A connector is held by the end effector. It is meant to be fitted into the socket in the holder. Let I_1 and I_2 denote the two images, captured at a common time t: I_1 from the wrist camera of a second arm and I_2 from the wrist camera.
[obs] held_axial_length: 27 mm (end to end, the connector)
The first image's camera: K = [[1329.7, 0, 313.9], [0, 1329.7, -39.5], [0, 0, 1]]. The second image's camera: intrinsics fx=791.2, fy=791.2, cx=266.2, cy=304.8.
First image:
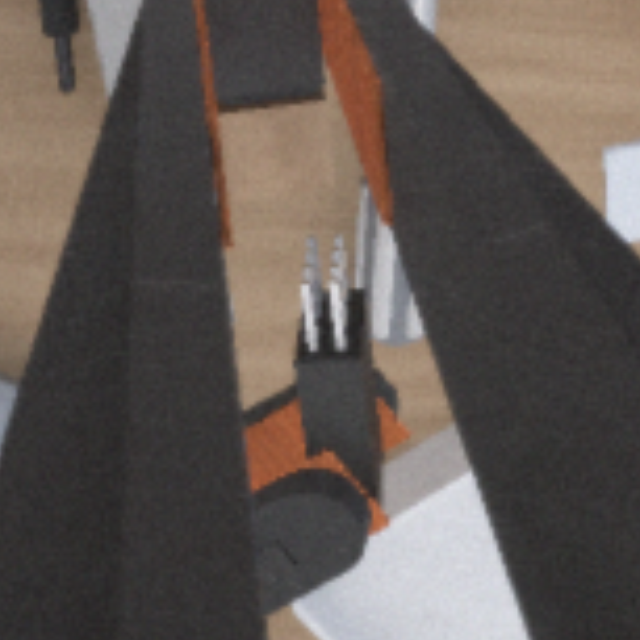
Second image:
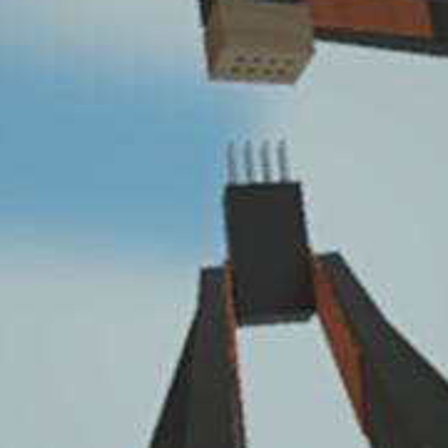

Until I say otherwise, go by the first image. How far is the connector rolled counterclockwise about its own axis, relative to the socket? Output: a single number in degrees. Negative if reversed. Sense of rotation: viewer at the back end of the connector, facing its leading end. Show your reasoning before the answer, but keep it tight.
Across its leading end, its midline runs from x=304, y=258 to x=340, y=256
Matched to the socket, that would run from x=304, y=260 to x=340, y=255
So it's rolled about 12° counterclockwise
Answer: 12
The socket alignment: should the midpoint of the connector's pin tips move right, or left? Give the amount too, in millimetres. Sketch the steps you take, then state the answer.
Leading end at x=322, y=257, socket at x=273, y=158
Gap along the axis ≈ 11.3 mm
Pushed straight in, it lands at x=311, y=146
Its miss has a component of 38.6 px right
Scale that way ≈ 11.29 px/mm
Offset = 38.6 / 11.29 = 3.4 mm
Answer: 3.4 mm left
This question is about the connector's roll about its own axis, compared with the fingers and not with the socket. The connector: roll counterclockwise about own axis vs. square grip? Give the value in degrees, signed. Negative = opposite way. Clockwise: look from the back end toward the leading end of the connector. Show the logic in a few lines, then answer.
Across its leading end, its midline runs from x=304, y=258 to x=340, y=256
Square in the fingers, that would run from x=304, y=257 to x=339, y=258
So it's rolled about 8° clockwise
Answer: -8
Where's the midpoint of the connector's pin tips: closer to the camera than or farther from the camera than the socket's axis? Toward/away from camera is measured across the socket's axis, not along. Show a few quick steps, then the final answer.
The first image: leading end at x=322, y=257, socket at x=273, y=158
The second image: leading end at x=255, y=145, socket at x=261, y=66
Let g be the gap along the axis, d the offset away from the first image's camera, and s the offset to the right in the first image
s ≈ 3.4 mm
In the first image it looks 9.5 mm out along the axis: 0.9 g - 0.44 d + 0.01 s = 9.5
In the second image it looks -2.8 mm across the axis (right is positive): -0.94 d - 0.35 s = -2.8
Solving: g = 11.4 mm, d = 1.7 mm
Answer: Farther
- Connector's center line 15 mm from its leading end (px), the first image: x=339, y=393
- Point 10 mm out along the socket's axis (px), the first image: x=284, y=258
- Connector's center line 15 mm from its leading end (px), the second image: x=266, y=240
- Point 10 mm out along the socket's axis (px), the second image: x=271, y=126
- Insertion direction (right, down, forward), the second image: [-0.14, -0.96, 0.26]
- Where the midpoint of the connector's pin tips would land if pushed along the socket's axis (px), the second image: x=245, y=78
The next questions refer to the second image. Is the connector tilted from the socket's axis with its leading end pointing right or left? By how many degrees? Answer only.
2 degrees right
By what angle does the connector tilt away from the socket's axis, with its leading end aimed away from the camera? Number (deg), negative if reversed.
-1
